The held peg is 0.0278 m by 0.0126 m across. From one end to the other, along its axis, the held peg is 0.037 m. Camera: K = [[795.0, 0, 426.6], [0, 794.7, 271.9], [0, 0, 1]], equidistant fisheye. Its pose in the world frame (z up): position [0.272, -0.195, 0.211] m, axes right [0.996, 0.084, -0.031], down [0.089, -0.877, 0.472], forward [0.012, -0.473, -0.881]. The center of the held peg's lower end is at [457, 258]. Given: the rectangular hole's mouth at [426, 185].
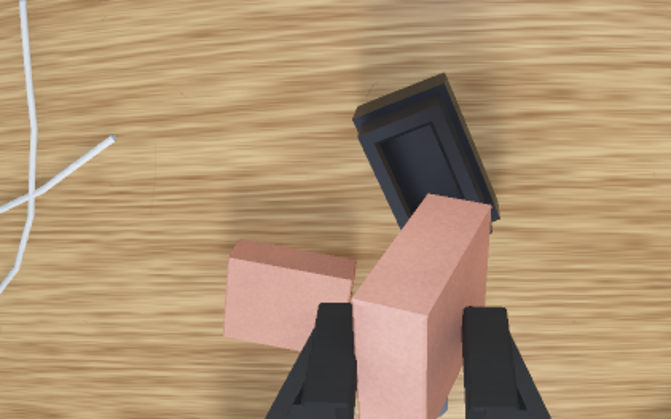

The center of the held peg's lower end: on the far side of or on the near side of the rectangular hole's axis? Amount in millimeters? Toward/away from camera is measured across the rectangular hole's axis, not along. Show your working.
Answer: Leading end at [457, 258], rectangular hole at [426, 185]
Gap along the axis ≈ 46.9 mm
Pushed straight in, it lands at [457, 174]
Its miss has a component of 12.8 px to the near side
Scale that way ≈ 3.66 px/mm
Offset = 12.8 / 3.66 = 3.5 mm
So: 3.5 mm to the near side

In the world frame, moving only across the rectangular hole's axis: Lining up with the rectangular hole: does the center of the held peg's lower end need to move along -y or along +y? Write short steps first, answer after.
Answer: Move right ≈ -7.7 mm, along [1.00, 0.05, 0.00]
Move to the far side ≈ 3.5 mm, along [0.05, -1.00, 0.00]
y: -7.7 × 0.05 + 3.5 × -1.0 = -3.9 mm
So: -y

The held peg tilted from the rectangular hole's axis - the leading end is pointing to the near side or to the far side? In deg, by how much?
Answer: 7° to the near side

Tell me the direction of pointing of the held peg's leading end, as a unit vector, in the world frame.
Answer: [0.29, 0.13, -0.95]

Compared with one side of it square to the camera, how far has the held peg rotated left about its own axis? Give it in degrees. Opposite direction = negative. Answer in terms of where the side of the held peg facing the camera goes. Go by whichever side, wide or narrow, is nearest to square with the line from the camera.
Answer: 23

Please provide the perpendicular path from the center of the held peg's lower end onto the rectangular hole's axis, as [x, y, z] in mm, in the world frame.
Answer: [-7.5, -3.9, 0.0]

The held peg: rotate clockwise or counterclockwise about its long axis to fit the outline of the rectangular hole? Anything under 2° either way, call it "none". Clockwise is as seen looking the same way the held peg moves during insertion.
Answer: Counterclockwise

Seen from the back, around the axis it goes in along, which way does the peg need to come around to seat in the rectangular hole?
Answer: Counterclockwise

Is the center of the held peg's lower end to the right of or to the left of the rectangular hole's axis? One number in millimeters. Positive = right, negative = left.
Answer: 7.7

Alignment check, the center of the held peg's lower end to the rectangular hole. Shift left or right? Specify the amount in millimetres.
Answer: 7.7 mm left

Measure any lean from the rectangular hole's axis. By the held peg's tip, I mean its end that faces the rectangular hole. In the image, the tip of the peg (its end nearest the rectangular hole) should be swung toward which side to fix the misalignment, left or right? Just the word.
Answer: left

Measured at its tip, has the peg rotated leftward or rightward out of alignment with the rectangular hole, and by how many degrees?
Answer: Rightward, 17°
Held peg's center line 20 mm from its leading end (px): [424, 316]
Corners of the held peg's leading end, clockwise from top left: [431, 195], [489, 205], [482, 318], [429, 306]
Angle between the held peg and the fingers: 19°
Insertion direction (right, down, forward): [0.03, -0.47, 0.88]
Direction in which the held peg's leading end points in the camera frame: [0.33, -0.53, 0.78]
